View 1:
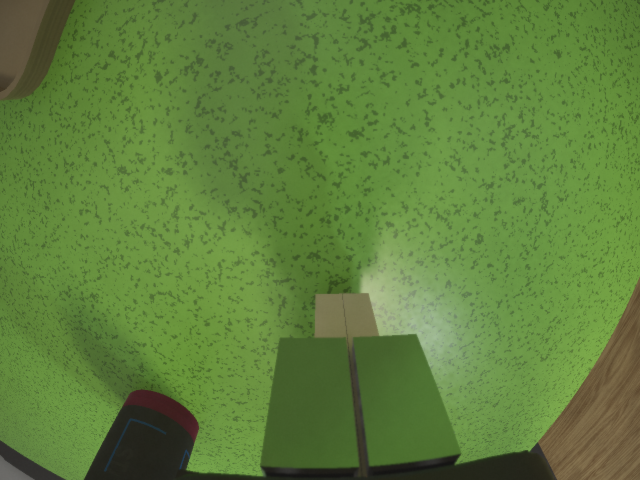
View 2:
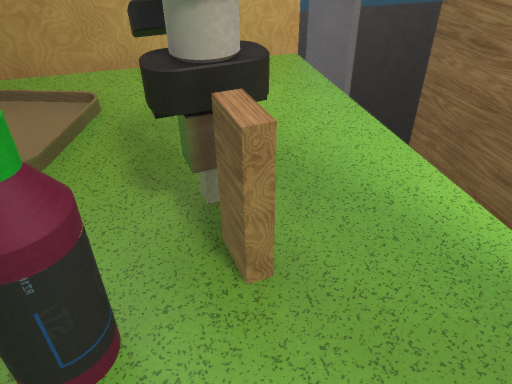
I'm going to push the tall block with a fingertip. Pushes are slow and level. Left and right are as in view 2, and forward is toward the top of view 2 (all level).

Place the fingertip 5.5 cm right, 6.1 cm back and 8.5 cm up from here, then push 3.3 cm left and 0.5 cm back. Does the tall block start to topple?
Yes.
